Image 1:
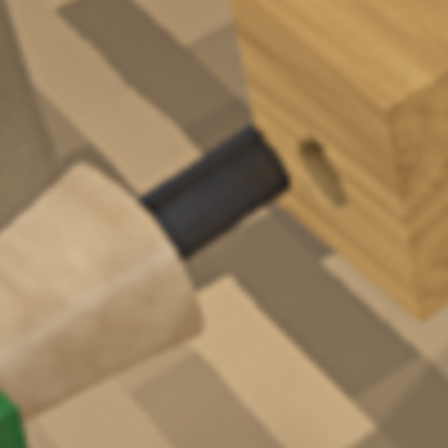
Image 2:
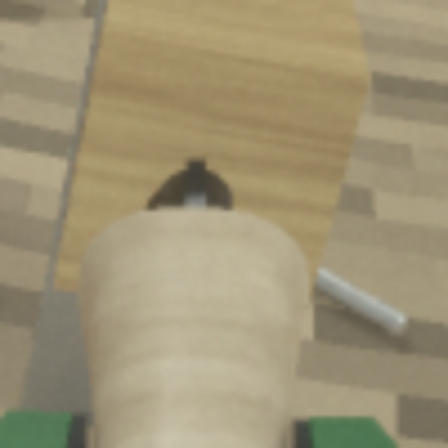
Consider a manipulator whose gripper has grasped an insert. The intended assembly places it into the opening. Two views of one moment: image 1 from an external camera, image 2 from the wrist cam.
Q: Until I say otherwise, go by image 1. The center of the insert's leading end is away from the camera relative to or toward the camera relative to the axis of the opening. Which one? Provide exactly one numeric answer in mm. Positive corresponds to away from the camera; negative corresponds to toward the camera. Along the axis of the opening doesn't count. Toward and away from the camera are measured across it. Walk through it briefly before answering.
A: Image 1: tip at (270, 161), opening at (320, 175)
Image 2: tip at (195, 196), opening at (184, 218)
Let g be the gap along the axis, d the offset away from image 1's camera, and s the offset downward in image 1
s ≈ -3.5 mm
In image 1 it looks 3.0 mm out along the axis: 0.93 g + 0.36 d = 3.0
In image 2 it looks 0.9 mm across the axis (right is positive): -0.79 d + 0.62 s = 0.9
Solving: g = 4.7 mm, d = -3.9 mm
So: -3.9
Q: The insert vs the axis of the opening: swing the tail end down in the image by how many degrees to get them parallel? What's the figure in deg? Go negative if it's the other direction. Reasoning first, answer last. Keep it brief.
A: Tip at (270, 161)
20 mm back along its center line: (84, 286)
If it were straight, that would be at (80, 277)
The difference has a component of 9.6 px down in the image
At about 11.73 px/mm, that's 9.6 / 11.73 = 0.8 mm
Its tail end leans asin(0.8 / 20) = 2° that way, so its tip points up in the image
So: -2
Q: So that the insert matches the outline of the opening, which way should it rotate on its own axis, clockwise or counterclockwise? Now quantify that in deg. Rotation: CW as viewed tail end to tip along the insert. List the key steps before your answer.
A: Across its tip, its midline runs from (259, 130) to (282, 192)
Matched to the opening, that would run from (263, 133) to (278, 189)
So it's rolled about 10° counterclockwise
So: Clockwise, 10°
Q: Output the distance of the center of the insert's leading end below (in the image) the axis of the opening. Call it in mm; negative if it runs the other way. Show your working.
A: Tip at (270, 161), opening at (320, 175)
Gap along the axis ≈ 4.7 mm
Pushed straight in, it lands at (313, 135)
Its miss has a component of 38.0 px up in the image
Scale that way ≈ 11.01 px/mm
Offset = 38.0 / 11.01 = 3.5 mm
So: -3.5
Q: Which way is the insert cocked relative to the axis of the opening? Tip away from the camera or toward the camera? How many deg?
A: Toward, 1°
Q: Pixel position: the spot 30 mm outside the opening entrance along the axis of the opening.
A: (39, 350)
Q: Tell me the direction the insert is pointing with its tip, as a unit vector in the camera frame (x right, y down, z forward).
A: [0.71, -0.52, 0.48]
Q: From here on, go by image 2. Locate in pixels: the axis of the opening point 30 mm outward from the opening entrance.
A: (176, 423)
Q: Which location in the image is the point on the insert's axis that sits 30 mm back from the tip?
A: (190, 424)
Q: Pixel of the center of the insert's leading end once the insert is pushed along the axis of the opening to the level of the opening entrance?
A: (196, 170)
